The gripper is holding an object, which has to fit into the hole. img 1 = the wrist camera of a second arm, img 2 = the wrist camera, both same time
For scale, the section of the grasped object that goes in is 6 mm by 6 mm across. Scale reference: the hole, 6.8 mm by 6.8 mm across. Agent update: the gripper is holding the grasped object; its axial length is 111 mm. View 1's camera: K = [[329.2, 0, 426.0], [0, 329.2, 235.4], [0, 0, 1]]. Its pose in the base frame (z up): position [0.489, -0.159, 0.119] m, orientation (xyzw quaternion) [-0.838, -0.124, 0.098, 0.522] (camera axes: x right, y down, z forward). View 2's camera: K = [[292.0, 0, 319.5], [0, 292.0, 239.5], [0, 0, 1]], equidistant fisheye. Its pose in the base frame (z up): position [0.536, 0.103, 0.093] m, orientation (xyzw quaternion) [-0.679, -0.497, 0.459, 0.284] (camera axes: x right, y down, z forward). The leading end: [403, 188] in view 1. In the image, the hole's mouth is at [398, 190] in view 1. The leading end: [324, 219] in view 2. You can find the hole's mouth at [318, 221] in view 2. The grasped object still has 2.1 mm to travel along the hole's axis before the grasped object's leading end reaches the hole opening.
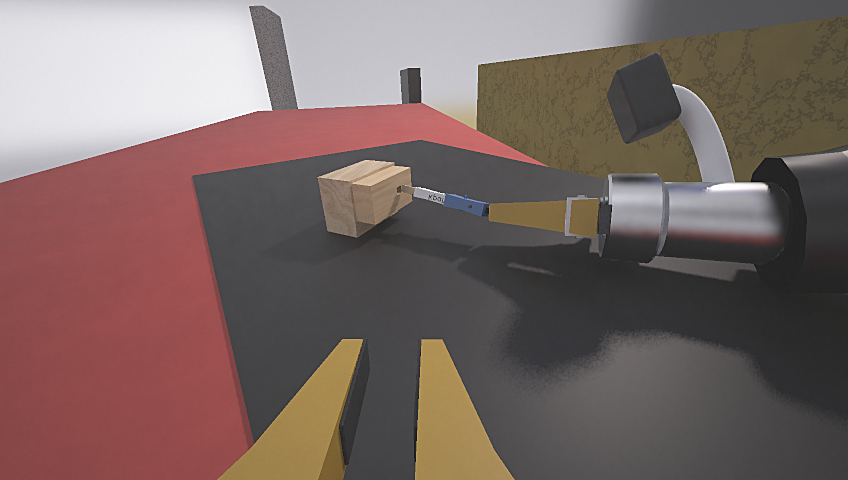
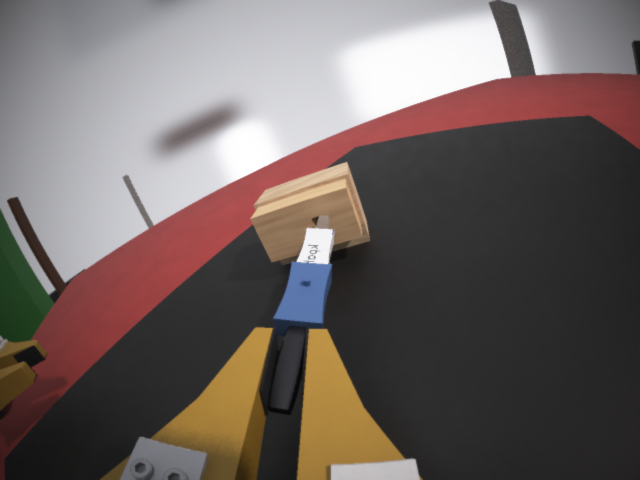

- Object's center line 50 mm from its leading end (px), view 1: [453, 201]
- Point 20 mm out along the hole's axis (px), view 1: [419, 193]
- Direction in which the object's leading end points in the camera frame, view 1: [-0.84, -0.28, 0.47]
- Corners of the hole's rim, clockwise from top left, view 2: [311, 218], [322, 215], [326, 225], [315, 228]
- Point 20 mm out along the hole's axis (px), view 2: [315, 237]
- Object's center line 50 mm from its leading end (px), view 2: [310, 277]
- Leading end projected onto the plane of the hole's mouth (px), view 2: [324, 218]
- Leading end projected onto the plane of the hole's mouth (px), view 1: [401, 187]
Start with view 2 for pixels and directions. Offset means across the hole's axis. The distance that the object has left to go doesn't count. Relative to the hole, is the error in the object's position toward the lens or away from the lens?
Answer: Toward the lens
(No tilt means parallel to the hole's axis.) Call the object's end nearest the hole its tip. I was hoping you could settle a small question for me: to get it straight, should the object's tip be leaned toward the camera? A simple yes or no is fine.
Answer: No
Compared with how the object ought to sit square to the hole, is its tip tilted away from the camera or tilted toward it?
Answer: Toward it
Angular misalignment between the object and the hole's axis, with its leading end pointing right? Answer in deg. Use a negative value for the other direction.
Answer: 2.5
